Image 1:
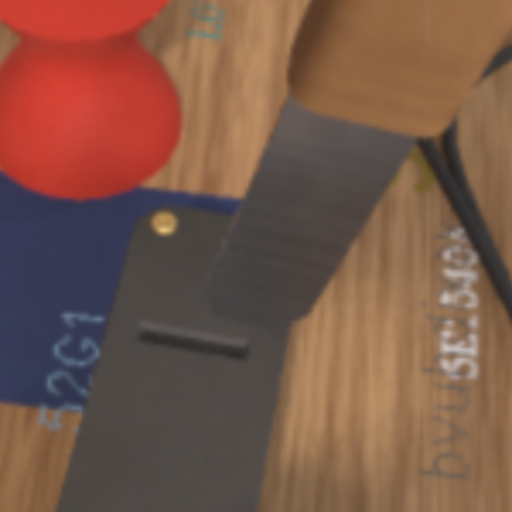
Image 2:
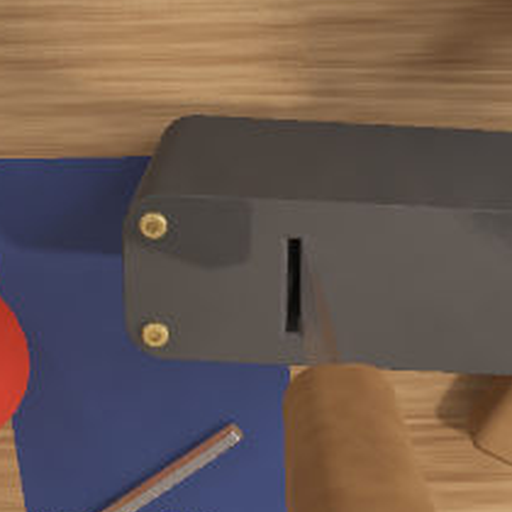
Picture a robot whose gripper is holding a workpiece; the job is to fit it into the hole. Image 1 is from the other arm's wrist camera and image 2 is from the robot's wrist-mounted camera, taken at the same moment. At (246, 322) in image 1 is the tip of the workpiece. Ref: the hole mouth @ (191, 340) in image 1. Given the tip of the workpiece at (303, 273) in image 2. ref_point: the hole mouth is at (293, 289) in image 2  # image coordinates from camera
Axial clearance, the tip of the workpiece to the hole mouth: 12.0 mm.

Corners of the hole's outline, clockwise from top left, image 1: (142, 325), (244, 344), (242, 355), (139, 336)
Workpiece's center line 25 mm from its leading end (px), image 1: (283, 249)
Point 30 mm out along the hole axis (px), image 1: (200, 234)
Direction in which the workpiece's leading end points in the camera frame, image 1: [-0.17, 0.39, 0.90]
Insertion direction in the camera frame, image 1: [-0.03, 0.53, 0.85]
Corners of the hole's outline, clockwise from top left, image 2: (287, 240), (301, 241), (298, 335), (285, 335)
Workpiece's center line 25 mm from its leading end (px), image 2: (314, 325)
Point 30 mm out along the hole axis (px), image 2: (280, 379)
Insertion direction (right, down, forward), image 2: [-0.01, -0.40, 0.92]
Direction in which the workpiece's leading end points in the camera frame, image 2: [-0.13, -0.25, 0.96]
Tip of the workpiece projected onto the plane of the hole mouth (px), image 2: (307, 242)
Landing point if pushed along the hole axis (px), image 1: (240, 360)
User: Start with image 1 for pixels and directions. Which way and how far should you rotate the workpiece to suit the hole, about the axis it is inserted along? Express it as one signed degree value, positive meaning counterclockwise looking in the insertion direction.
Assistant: -3°
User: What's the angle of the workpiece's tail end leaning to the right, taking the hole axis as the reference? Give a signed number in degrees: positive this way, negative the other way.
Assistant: 9
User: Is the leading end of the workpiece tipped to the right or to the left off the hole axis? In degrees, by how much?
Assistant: 9 deg left
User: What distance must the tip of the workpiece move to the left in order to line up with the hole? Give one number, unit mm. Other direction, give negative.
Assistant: 8.7
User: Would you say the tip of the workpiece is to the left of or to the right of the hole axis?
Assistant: Right
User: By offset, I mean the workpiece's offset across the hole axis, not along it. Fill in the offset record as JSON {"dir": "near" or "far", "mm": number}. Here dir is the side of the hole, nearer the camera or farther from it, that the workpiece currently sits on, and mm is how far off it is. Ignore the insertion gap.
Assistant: {"dir": "near", "mm": 3.0}
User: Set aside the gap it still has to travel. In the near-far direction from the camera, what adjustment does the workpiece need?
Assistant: Move it farther from the camera.
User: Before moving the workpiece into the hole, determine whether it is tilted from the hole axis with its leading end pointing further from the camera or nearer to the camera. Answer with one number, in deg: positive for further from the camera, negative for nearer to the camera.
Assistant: 7
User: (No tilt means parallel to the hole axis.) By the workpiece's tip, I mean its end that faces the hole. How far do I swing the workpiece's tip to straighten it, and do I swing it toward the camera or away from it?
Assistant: 7°, toward the camera
